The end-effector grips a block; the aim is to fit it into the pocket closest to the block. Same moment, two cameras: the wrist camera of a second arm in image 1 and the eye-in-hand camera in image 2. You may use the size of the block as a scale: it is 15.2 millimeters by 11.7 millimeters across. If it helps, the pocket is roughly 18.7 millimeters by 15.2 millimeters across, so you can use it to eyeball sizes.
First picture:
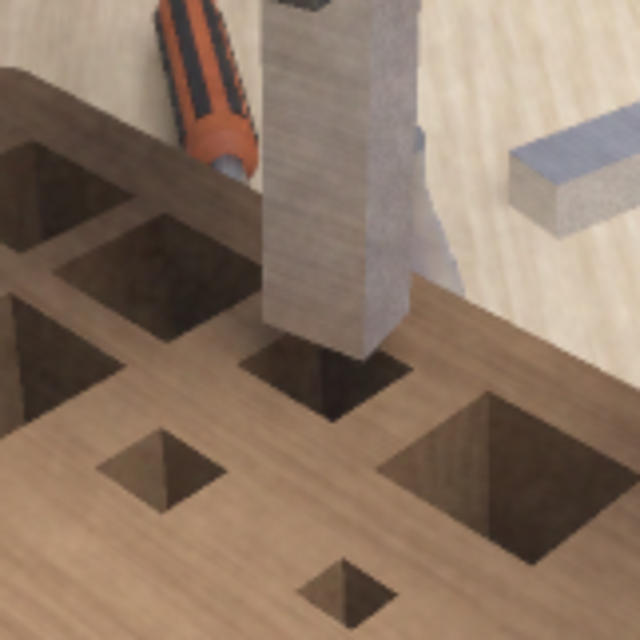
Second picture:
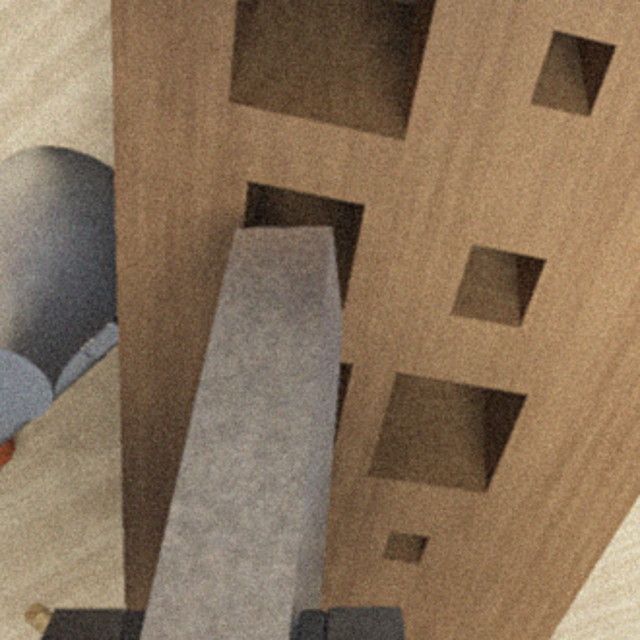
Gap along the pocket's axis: 9 mm
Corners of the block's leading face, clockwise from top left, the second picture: (235, 227), (332, 225), (342, 324), (254, 326)
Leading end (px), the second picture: (291, 278)
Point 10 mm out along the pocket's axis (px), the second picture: (290, 298)
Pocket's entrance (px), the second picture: (298, 249)
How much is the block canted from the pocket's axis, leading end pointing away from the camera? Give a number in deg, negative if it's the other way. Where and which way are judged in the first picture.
4
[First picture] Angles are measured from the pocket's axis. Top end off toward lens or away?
toward
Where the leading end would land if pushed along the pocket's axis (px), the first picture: (338, 373)
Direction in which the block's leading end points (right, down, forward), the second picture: [-0.04, -0.71, 0.71]
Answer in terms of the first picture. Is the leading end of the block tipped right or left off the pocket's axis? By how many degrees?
2° left
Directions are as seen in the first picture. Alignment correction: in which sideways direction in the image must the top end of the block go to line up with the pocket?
Left
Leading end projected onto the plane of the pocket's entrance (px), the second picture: (299, 235)
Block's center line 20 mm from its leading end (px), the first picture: (338, 193)
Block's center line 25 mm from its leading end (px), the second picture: (272, 411)
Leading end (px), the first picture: (336, 317)
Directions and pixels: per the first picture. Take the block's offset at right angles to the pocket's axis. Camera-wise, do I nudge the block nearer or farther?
farther
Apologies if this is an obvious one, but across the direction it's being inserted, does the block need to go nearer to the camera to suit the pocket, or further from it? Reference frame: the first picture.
further
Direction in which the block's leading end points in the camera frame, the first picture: [-0.06, 0.88, 0.46]
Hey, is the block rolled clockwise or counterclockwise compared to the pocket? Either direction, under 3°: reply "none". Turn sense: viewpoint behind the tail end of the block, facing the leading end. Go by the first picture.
Counterclockwise
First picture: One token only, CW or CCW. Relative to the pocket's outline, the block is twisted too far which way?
CCW
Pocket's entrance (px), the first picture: (325, 367)
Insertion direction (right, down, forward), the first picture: [-0.01, 0.91, 0.41]
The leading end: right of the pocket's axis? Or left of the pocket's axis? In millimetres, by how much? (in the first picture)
2 mm right
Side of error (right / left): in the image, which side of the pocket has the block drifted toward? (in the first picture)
Right
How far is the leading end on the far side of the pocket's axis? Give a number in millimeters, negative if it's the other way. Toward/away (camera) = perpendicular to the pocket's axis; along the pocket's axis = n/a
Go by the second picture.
-2
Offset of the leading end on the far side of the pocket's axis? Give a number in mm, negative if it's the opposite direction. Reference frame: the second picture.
-2
